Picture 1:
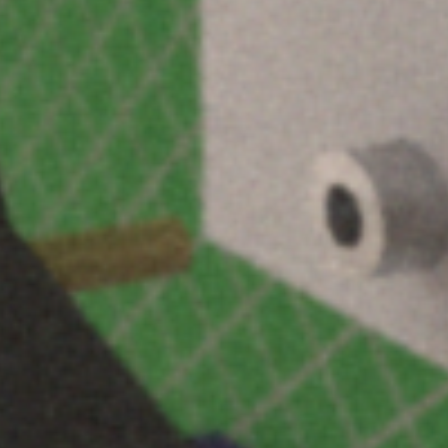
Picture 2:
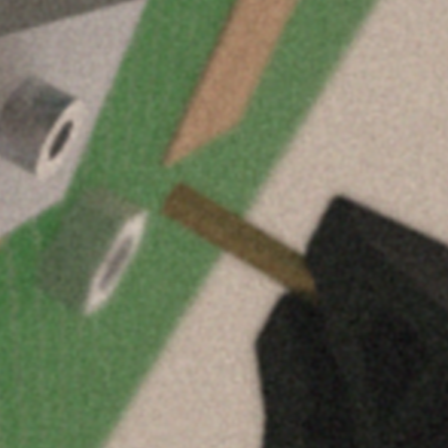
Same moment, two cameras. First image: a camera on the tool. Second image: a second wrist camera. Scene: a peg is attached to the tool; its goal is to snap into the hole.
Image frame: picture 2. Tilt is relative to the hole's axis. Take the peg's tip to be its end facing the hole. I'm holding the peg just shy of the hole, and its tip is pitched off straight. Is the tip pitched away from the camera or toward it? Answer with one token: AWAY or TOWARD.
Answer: AWAY
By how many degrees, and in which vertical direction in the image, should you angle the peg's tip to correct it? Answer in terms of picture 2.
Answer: 2° down
